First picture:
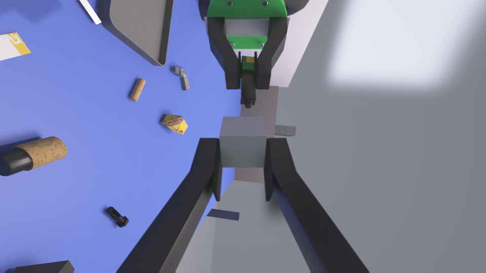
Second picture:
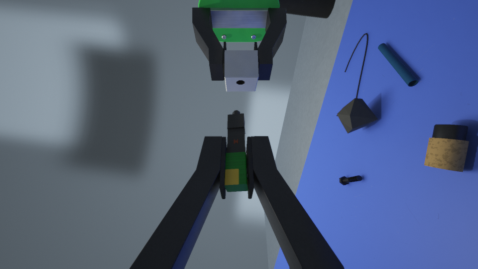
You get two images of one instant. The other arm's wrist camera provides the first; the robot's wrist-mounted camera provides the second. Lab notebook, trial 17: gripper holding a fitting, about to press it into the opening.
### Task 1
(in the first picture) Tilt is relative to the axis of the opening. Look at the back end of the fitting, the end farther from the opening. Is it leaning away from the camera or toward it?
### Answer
Toward it
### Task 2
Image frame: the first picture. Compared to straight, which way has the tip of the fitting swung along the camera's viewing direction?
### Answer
Away from the camera
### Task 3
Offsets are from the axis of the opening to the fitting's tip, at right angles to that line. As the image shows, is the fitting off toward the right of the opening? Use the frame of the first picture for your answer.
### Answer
Yes
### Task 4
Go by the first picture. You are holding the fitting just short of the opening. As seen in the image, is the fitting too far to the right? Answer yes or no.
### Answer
Yes
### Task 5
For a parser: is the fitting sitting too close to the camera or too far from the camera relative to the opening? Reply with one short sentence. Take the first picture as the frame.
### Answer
It is too close to the camera.
